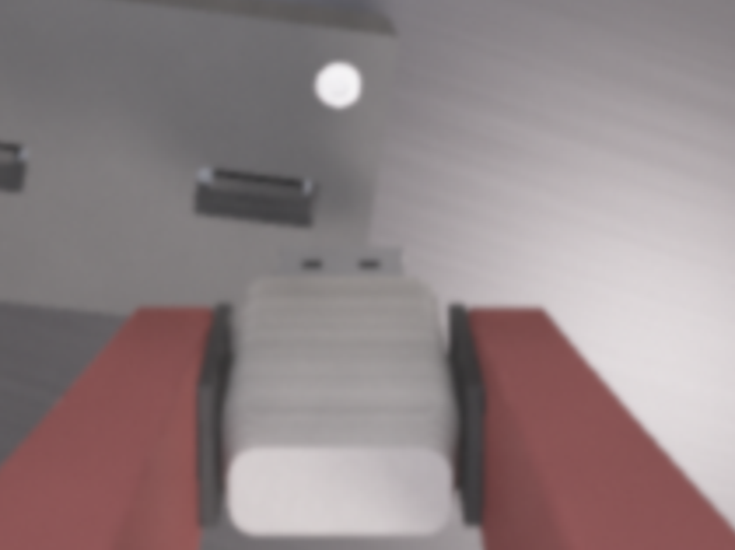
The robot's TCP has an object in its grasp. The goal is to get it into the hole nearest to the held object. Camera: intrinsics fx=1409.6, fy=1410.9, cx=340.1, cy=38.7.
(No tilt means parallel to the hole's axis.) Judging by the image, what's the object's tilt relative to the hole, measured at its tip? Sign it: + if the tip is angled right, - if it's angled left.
3°
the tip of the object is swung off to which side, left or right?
right
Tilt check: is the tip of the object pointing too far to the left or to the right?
right
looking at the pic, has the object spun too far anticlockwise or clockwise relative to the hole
anticlockwise
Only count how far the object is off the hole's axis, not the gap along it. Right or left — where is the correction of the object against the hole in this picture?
Left
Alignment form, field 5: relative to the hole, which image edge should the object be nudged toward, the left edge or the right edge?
Left edge
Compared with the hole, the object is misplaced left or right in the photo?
Right
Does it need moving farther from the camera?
No.
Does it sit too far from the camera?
Yes.
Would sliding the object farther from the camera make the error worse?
Yes
